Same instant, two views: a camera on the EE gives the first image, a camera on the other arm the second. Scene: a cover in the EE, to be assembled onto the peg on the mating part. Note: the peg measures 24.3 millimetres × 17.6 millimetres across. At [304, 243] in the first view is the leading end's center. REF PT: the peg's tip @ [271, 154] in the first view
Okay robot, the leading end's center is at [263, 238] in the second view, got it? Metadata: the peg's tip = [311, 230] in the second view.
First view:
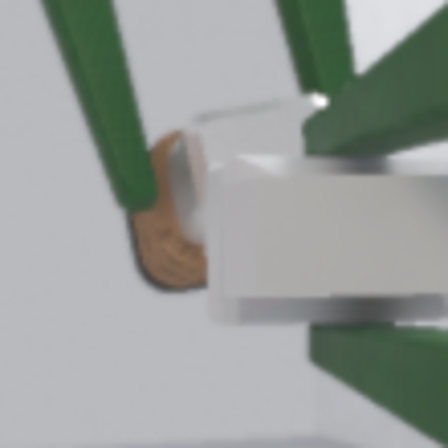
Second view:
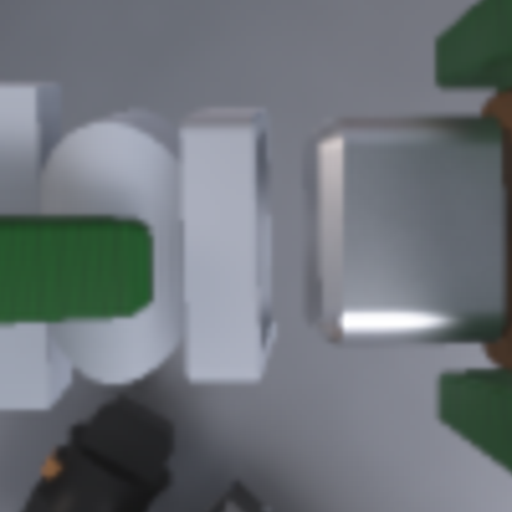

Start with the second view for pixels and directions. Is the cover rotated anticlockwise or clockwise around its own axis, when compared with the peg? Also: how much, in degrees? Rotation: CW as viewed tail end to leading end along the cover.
9.0° clockwise
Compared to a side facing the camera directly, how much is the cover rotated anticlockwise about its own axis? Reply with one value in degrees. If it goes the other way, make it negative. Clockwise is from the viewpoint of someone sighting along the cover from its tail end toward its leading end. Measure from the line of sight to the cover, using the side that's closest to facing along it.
-8.1
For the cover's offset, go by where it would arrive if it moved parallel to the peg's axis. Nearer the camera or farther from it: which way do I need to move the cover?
Nearer the camera.
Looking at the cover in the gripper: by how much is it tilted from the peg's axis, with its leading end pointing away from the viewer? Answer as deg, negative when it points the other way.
-10.4
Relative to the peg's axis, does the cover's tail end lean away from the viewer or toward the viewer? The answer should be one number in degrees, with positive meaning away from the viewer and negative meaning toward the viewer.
+10.4
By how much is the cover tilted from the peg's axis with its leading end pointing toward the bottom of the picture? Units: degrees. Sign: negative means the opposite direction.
-0.4
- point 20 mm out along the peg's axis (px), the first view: [308, 114]
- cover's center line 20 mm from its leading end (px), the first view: [352, 239]
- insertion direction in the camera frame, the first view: [-0.14, 0.19, 0.97]
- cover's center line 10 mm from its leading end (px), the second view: [179, 239]
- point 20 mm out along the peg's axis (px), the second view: [126, 231]
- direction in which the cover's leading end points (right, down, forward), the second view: [0.99, -0.01, -0.11]
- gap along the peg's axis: 4 mm
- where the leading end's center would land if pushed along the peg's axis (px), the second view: [294, 238]
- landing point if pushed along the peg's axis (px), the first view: [297, 248]
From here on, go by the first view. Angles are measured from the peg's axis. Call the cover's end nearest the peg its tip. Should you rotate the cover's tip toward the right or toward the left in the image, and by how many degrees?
Toward the right, 2.4°
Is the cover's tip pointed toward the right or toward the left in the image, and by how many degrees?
Toward the left, 2.4°
